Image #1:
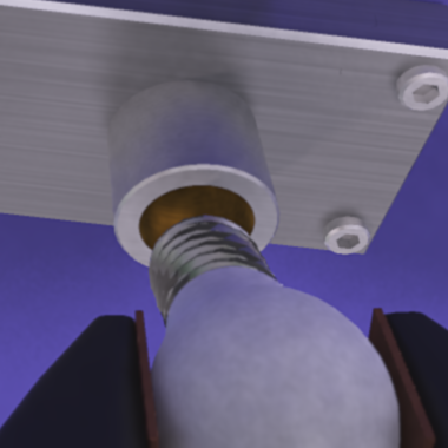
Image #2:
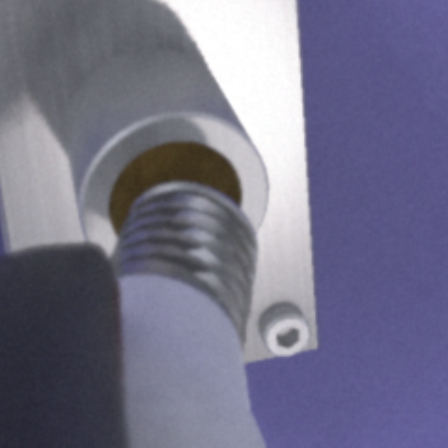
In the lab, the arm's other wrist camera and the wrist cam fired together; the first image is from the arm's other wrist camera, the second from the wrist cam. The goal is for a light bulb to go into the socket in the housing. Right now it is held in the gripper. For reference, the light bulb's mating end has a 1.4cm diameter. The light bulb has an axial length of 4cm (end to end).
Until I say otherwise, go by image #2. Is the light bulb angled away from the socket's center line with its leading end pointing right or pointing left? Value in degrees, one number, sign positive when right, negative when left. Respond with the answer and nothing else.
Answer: 24
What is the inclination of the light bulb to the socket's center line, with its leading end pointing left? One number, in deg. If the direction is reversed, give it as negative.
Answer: -24
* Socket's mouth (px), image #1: (196, 224)
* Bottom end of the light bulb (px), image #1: (202, 264)
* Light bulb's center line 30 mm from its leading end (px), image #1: (273, 418)
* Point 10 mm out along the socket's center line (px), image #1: (207, 289)
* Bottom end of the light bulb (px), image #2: (191, 237)
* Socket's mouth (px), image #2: (176, 202)
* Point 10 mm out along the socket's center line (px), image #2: (198, 262)
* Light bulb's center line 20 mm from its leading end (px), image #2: (144, 401)
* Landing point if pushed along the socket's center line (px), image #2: (178, 202)
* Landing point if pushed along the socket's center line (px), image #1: (196, 226)
